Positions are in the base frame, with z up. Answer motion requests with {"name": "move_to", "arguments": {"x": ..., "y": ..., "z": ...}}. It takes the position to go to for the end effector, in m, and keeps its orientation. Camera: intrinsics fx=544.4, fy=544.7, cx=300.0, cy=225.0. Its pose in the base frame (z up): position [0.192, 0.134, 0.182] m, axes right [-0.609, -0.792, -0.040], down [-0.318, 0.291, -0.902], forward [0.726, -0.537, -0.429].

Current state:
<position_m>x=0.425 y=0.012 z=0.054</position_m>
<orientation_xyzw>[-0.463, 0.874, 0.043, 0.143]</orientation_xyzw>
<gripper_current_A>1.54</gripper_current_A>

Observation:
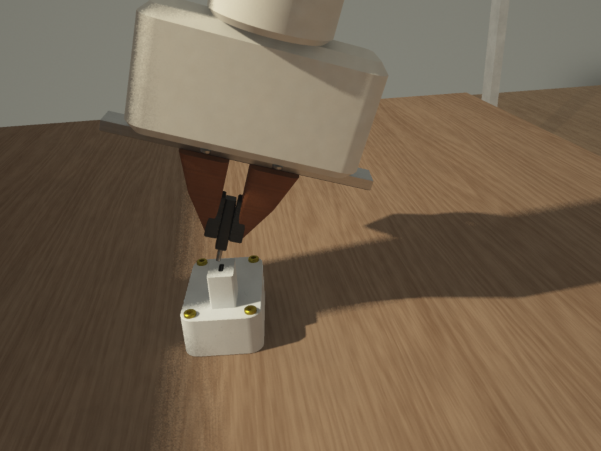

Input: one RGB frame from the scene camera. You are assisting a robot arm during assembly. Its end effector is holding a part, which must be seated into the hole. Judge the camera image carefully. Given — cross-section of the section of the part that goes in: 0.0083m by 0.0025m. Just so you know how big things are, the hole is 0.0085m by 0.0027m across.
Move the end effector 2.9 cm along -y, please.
{"name": "move_to", "arguments": {"x": 0.425, "y": -0.017, "z": 0.054}}
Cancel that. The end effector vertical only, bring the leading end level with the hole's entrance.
{"name": "move_to", "arguments": {"x": 0.425, "y": 0.012, "z": 0.051}}
